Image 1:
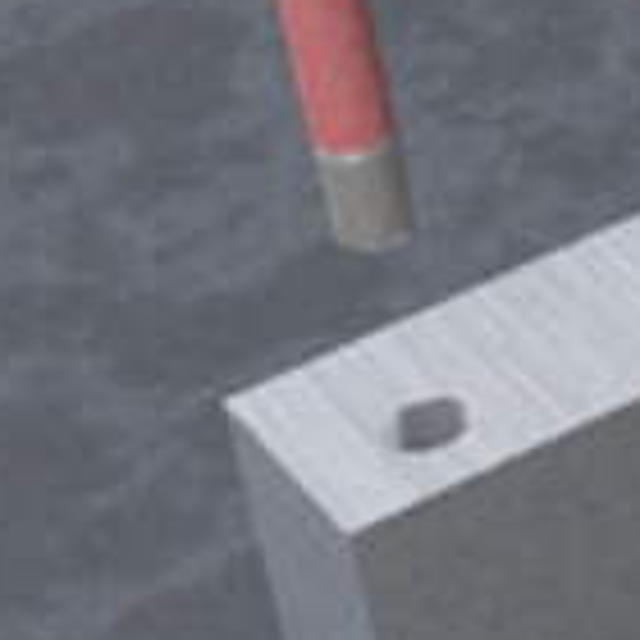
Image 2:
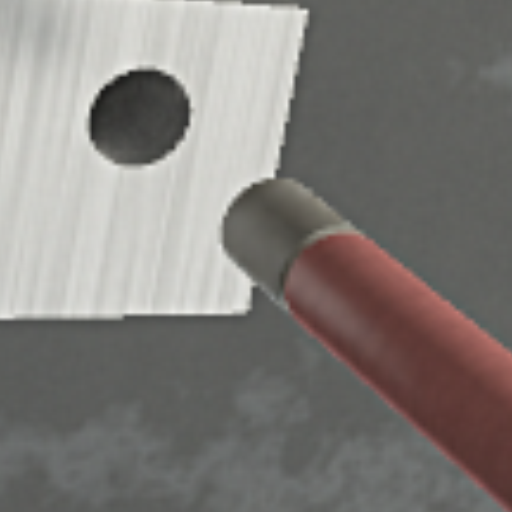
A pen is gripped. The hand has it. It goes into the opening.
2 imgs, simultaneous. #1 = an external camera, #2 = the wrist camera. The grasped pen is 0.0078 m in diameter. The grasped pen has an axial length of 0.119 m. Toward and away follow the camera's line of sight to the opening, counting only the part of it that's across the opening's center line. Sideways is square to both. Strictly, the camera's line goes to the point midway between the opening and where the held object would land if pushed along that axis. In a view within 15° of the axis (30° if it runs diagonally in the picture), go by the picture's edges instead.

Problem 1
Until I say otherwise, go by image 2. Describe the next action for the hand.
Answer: It's lined up and straight, so slide it straight in.
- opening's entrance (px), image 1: [427, 425]
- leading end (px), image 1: [378, 233]
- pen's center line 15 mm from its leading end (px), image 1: [348, 103]
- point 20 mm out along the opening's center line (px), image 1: [388, 258]
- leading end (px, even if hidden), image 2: [263, 220]
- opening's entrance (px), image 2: [140, 118]
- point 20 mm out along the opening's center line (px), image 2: [242, 205]
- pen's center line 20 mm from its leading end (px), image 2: [388, 327]
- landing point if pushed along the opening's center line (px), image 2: [143, 118]
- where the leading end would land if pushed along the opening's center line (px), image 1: [424, 426]

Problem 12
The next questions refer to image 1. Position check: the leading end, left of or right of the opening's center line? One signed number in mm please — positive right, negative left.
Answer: 0
